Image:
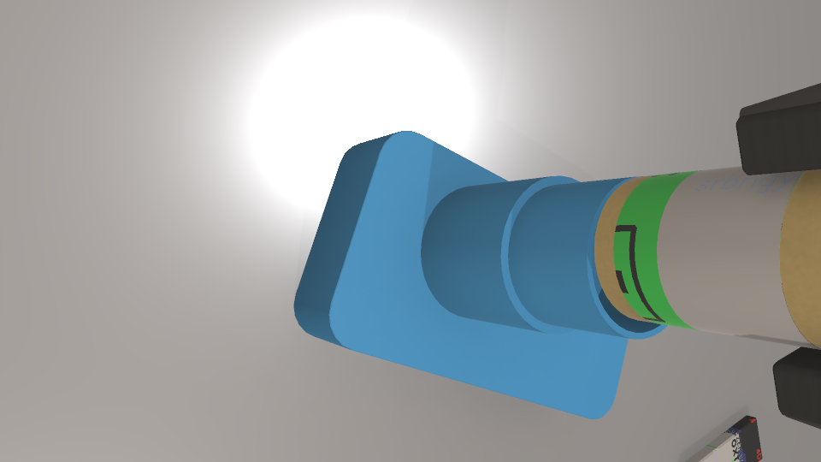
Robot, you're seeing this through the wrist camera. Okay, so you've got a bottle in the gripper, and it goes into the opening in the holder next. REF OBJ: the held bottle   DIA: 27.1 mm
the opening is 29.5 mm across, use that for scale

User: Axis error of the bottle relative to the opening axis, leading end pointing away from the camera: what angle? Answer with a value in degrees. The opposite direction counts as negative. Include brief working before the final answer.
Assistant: If it were straight, the bottle would be seen about 53° from end-on
It's seen about 50° from end-on
Its back end leans 53 - 50 = 3° toward the camera, so its leading end points away from the camera
Answer: 3

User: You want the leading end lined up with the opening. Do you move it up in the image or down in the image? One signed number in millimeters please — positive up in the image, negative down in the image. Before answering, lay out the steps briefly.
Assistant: Leading end at (638, 248), opening at (642, 257)
Gap along the axis ≈ 1.7 mm
Pushed straight in, it lands at (630, 248)
Its miss has a component of 9.2 px up in the image
Scale that way ≈ 5.12 px/mm
Offset = 9.2 / 5.12 = 1.8 mm
Answer: -1.8

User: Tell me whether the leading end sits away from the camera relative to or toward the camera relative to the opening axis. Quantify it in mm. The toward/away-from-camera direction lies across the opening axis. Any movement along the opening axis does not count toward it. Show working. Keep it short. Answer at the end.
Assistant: Leading end at (638, 248), opening at (642, 257)
Gap along the axis ≈ 1.7 mm
Pushed straight in, it lands at (630, 248)
Its miss has a component of 12.5 px toward the camera
Scale that way ≈ 3.31 px/mm
Offset = 12.5 / 3.31 = 3.8 mm
Answer: toward, 3.8 mm

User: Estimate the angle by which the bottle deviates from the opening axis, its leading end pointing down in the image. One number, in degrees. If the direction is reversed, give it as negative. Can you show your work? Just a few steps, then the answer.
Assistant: Leading end at (638, 248)
30 mm back along its center line: (804, 252)
If it were straight, that would be at (810, 251)
The difference has a component of 1.8 px down in the image
At about 6.77 px/mm, that's 1.8 / 6.77 = 0.3 mm
Its back end leans asin(0.3 / 30) = 1° that way, so its leading end points up in the image
Answer: -1
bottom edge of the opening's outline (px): (641, 332)
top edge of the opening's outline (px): (644, 183)
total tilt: 3°
